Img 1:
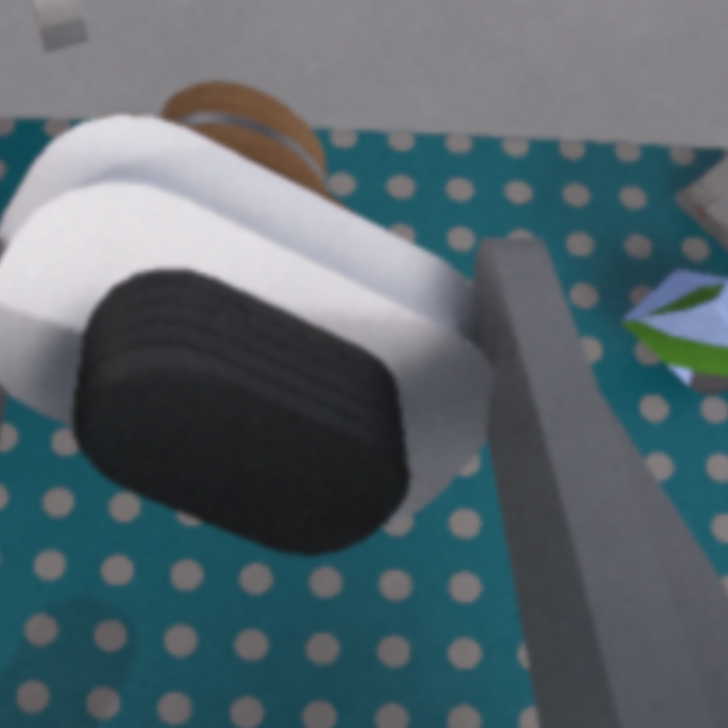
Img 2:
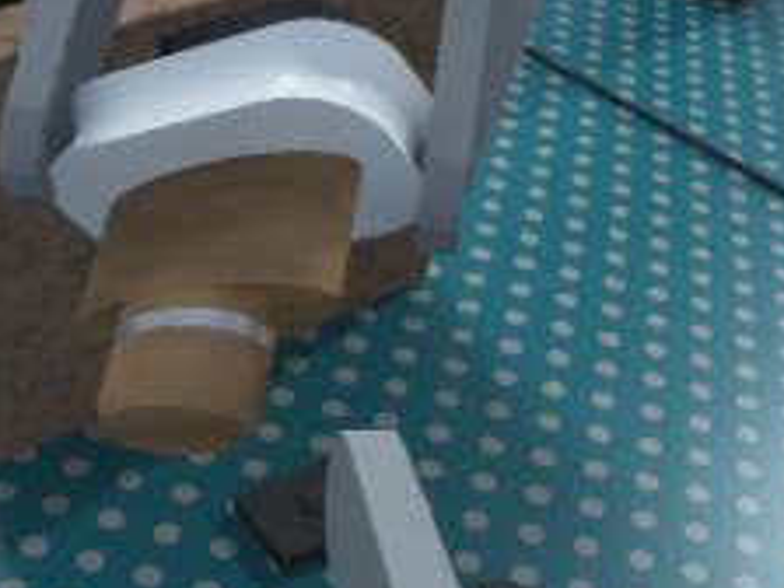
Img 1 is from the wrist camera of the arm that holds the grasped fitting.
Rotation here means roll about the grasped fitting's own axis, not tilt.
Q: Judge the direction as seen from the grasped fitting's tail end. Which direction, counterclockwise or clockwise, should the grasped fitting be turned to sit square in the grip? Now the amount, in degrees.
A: counterclockwise, 31°
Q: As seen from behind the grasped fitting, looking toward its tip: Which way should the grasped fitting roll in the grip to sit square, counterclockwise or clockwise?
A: counterclockwise
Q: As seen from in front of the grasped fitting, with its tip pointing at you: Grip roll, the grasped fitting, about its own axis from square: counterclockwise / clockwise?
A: counterclockwise
